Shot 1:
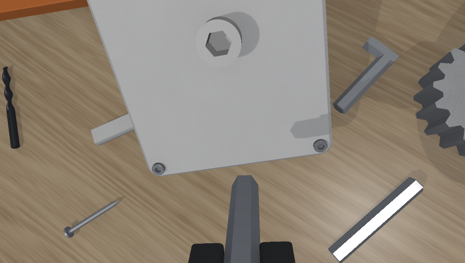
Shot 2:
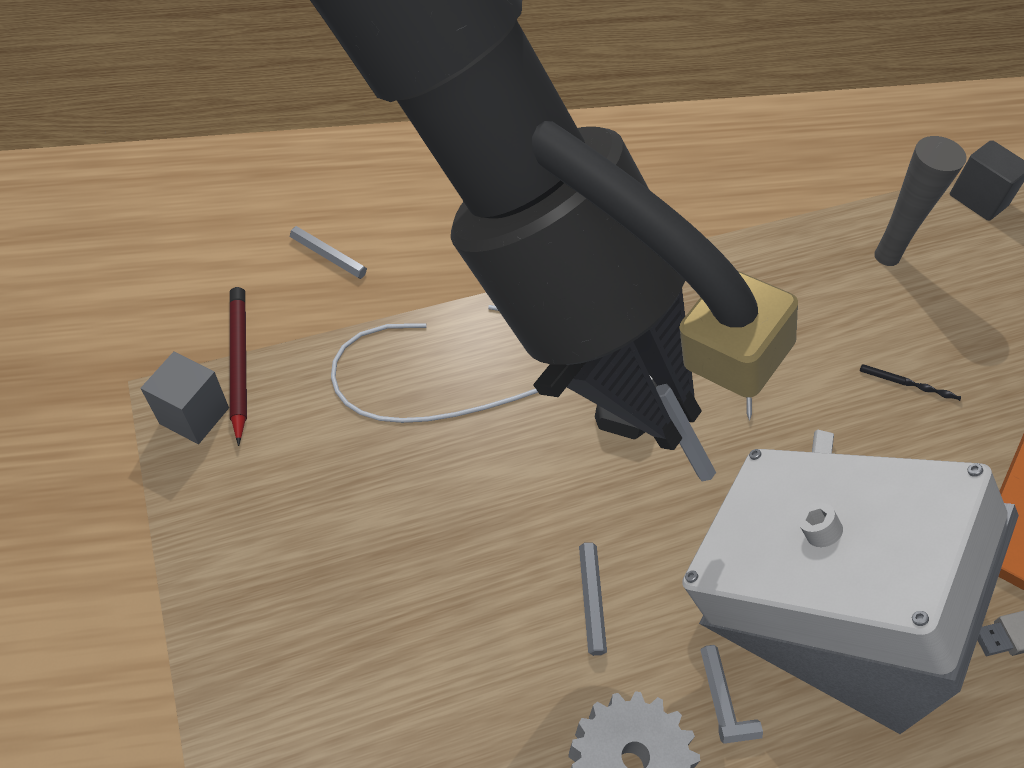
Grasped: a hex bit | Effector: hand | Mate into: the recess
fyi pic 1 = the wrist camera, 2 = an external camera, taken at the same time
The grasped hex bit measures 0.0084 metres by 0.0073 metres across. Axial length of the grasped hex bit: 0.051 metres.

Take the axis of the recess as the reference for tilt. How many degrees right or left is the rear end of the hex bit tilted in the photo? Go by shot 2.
2° right.

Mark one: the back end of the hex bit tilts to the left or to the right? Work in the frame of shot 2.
right

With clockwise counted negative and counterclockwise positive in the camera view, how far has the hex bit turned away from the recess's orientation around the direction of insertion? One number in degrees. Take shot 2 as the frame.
-7°

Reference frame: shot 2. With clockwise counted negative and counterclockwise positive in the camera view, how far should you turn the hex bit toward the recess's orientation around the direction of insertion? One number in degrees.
+7°

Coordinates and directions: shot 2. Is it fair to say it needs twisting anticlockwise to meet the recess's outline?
Yes

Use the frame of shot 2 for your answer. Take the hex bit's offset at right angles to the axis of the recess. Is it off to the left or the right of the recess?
left

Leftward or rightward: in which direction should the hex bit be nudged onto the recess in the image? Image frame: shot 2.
Rightward

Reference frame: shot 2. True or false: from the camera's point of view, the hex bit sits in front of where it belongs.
False

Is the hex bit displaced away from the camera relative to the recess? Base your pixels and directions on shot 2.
Yes

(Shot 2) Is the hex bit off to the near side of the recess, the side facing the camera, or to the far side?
far
